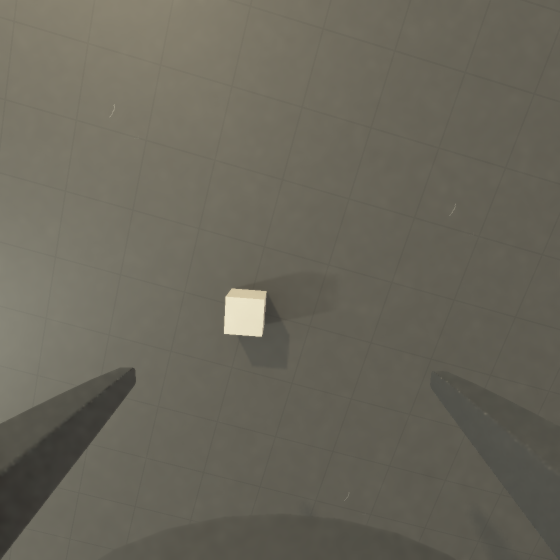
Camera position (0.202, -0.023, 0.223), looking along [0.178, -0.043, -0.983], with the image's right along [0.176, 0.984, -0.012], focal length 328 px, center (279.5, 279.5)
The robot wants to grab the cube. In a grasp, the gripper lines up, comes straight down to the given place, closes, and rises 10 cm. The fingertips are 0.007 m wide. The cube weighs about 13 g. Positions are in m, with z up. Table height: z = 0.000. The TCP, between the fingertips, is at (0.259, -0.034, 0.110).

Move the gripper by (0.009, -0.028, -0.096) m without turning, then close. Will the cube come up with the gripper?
Yes.

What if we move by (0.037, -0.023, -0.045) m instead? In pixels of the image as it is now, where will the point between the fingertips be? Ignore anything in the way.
(253, 407)

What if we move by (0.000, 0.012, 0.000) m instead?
(314, 371)
